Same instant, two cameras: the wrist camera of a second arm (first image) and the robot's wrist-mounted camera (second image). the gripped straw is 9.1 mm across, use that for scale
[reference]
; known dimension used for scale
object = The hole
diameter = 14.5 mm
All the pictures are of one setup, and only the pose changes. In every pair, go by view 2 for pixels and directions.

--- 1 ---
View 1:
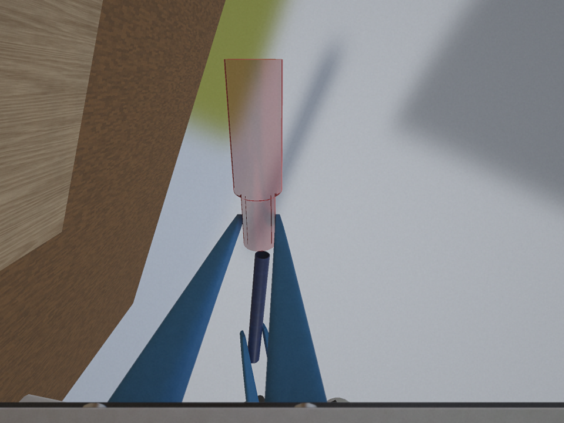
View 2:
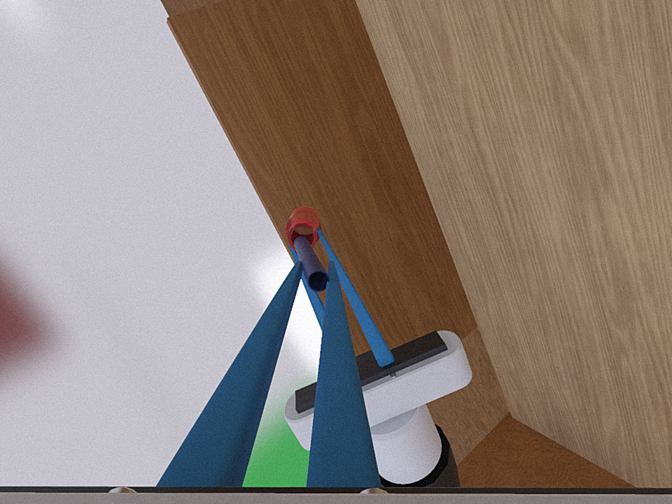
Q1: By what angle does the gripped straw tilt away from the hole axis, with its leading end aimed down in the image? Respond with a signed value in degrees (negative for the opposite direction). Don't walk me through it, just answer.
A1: 0
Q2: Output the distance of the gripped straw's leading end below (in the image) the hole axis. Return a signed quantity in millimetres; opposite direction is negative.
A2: 2.4
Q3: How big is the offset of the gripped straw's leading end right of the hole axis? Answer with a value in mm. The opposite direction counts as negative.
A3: -0.6
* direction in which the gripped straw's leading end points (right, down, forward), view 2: [-0.17, -0.19, 0.97]

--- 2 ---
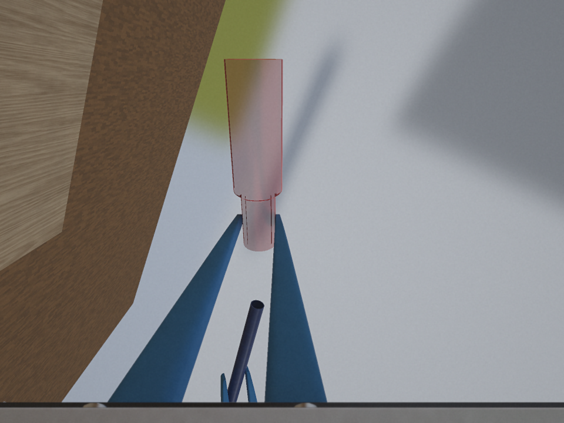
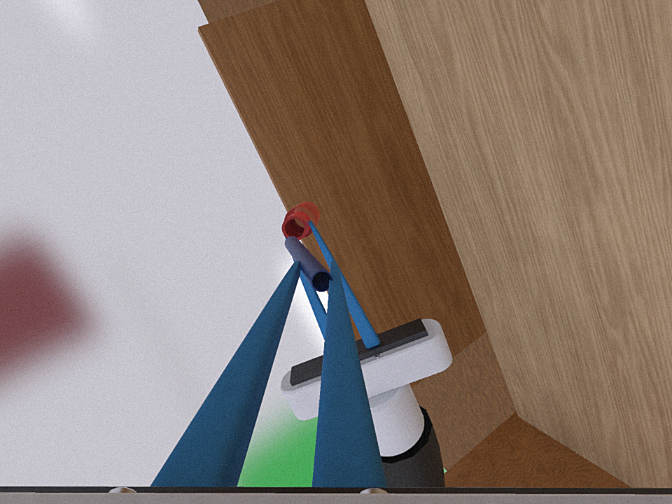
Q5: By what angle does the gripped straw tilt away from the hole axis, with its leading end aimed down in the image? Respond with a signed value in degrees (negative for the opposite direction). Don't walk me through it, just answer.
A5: 0
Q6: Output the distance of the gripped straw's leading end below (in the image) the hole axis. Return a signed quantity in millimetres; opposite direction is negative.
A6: 3.0
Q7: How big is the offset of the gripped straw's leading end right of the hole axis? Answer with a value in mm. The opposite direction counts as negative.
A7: 4.0
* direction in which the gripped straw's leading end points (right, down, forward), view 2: [-0.25, -0.20, 0.95]

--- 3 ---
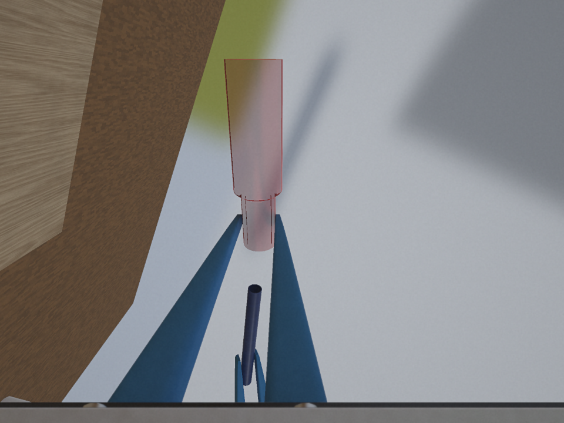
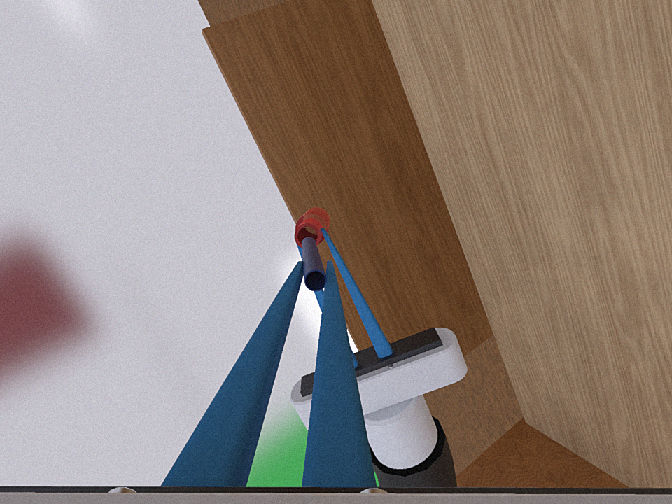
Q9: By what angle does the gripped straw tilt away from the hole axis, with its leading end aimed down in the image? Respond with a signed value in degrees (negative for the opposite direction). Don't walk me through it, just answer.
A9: 1
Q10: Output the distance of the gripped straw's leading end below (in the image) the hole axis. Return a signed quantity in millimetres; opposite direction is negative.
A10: -0.6
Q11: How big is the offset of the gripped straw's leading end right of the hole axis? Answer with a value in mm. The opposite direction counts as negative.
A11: 4.1
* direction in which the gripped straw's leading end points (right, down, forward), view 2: [-0.10, -0.19, 0.98]
